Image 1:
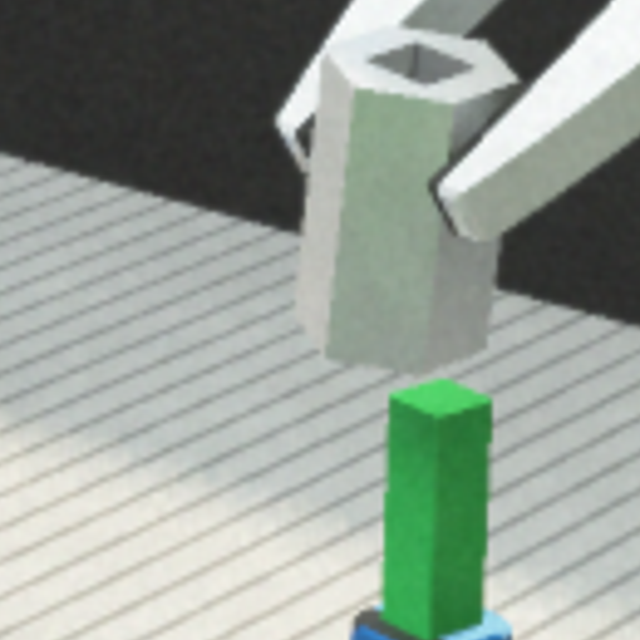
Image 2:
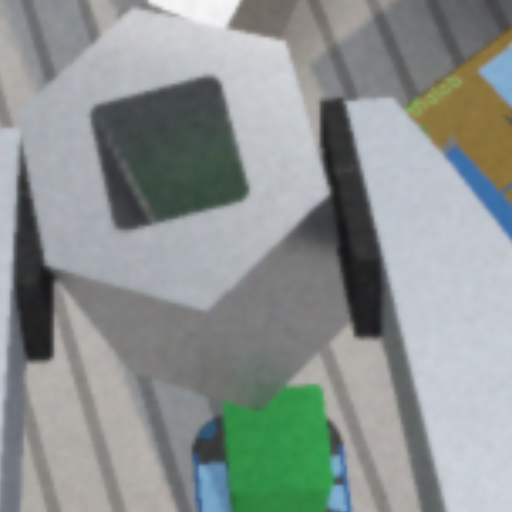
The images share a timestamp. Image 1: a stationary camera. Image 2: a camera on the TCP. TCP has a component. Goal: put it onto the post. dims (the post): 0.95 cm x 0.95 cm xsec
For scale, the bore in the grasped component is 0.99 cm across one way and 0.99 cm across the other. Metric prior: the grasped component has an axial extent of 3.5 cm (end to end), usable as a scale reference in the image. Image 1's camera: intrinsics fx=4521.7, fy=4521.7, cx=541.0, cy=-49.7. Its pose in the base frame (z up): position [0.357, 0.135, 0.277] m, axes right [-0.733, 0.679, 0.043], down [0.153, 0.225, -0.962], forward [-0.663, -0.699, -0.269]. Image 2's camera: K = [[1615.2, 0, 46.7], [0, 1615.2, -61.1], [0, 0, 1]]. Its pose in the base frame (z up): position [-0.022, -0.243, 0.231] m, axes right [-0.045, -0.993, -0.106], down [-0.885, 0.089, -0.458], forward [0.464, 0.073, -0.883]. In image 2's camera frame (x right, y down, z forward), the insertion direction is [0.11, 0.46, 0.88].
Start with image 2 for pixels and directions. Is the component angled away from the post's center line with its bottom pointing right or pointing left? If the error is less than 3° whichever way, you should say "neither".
right
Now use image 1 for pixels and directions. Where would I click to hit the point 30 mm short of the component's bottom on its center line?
(416, 104)
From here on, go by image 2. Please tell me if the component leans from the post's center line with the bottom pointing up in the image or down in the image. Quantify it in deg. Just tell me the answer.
up, 0.1°
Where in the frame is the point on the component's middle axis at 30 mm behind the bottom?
(178, 175)
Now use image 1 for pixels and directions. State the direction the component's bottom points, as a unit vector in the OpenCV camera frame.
[-0.12, 0.93, 0.35]
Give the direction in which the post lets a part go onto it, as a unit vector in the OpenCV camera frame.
[-0.04, 0.96, 0.27]
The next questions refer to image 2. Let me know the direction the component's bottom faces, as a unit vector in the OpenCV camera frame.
[0.22, 0.45, 0.87]
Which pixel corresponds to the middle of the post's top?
(277, 438)
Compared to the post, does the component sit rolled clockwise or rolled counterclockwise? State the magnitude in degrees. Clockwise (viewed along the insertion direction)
counterclockwise, 8.4°
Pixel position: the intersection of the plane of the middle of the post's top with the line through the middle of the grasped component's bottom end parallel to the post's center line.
(227, 315)
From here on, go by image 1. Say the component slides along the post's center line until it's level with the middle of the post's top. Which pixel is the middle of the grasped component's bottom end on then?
(386, 427)
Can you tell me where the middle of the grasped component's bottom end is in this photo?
(389, 334)
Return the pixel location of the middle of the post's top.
(440, 397)
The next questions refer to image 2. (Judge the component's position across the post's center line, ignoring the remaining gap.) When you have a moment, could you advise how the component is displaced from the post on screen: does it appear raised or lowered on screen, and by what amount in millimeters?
Raised, 12 mm
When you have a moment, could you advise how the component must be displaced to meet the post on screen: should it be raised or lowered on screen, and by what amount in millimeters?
Lowered, 12 mm
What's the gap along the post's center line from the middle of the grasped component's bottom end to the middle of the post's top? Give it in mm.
12 mm
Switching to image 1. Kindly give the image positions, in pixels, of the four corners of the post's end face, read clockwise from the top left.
(386, 394), (444, 377), (495, 400), (437, 417)
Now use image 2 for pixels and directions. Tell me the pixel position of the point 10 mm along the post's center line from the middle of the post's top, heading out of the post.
(279, 417)
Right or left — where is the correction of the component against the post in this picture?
Right
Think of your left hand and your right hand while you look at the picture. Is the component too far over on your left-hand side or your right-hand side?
It's too far over on the left-hand side.
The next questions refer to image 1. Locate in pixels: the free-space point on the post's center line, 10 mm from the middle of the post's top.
(443, 320)
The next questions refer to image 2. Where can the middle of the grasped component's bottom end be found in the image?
(226, 281)
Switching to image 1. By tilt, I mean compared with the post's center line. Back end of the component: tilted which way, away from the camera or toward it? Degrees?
Toward the camera, 4.9°
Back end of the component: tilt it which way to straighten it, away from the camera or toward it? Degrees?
Away from the camera, 4.9°
